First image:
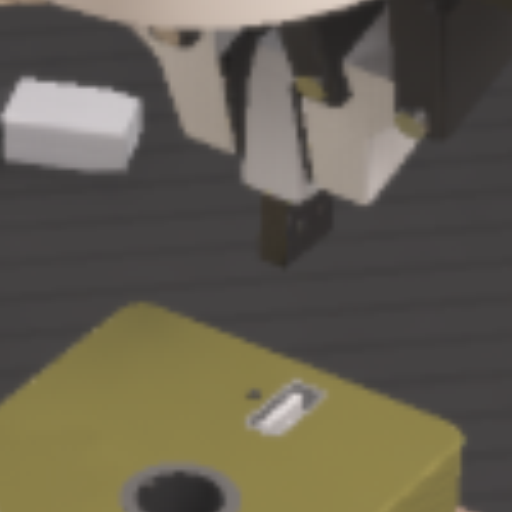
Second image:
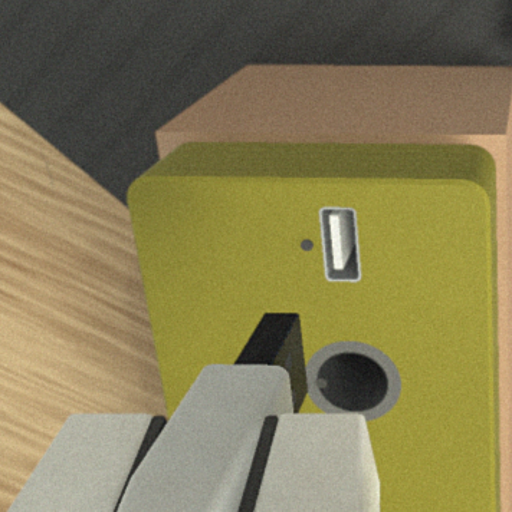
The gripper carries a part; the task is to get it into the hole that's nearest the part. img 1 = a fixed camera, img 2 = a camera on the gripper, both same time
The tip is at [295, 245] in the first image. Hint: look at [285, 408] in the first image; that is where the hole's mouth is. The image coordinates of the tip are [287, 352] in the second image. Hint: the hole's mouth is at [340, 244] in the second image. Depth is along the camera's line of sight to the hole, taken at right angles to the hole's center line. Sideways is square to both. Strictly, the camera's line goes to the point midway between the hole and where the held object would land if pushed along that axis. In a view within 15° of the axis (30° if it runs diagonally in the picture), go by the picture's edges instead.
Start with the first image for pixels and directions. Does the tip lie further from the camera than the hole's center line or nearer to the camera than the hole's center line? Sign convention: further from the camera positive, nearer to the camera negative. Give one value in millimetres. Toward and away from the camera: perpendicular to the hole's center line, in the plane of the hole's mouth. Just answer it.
-0.3

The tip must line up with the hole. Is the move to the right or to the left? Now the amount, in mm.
0.1 mm left
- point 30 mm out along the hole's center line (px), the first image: [295, 233]
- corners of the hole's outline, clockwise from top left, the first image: [245, 423], [294, 381], [325, 394], [276, 436]
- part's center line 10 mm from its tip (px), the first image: [298, 184]
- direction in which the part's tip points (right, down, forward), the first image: [0.06, 0.80, 0.60]
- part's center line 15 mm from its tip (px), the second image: [243, 435]
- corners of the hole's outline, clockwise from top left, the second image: [321, 209], [353, 209], [359, 279], [328, 279]
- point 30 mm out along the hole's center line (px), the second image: [280, 359]
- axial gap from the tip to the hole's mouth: 28.2 mm
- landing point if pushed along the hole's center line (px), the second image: [341, 245]
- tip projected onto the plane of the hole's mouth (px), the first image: [286, 409]
